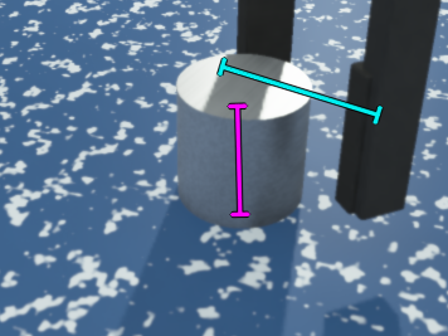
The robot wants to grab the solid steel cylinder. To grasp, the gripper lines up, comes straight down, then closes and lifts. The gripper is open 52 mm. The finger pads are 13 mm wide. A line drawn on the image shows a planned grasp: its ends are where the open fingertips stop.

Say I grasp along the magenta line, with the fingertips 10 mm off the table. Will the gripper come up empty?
No
